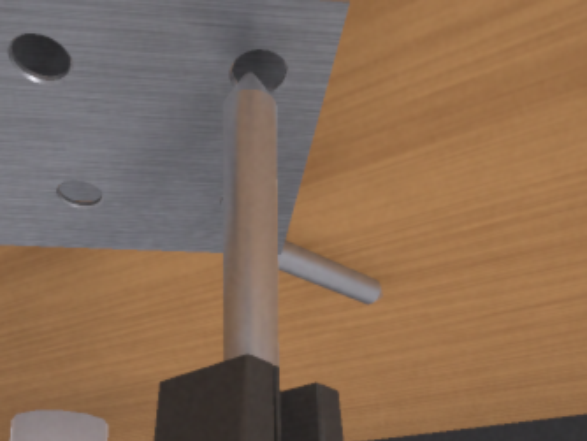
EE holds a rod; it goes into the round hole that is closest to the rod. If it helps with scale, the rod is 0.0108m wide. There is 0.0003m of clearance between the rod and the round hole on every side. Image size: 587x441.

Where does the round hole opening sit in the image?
(259, 74)

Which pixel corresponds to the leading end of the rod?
(249, 77)

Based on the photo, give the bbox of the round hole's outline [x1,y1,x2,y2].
[231, 51, 286, 95]

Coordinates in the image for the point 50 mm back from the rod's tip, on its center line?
(250, 316)

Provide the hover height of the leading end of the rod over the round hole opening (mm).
2.8 mm

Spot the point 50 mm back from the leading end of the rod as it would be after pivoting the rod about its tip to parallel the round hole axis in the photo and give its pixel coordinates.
(253, 302)

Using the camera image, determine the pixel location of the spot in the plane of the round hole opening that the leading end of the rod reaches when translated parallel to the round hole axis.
(249, 65)

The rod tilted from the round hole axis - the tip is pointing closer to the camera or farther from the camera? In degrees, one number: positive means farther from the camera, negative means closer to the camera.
-8

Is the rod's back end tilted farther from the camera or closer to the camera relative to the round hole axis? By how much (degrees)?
Farther, 8°

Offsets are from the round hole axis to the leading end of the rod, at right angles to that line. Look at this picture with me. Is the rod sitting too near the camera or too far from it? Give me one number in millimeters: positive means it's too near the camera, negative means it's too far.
+2.3 mm

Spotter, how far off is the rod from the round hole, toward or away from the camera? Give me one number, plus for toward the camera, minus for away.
+2.3 mm
